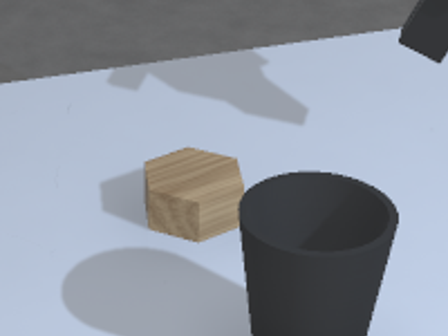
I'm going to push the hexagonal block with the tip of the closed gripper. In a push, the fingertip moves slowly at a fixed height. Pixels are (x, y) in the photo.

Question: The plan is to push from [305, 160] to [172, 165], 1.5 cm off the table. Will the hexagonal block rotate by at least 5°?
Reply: Yes
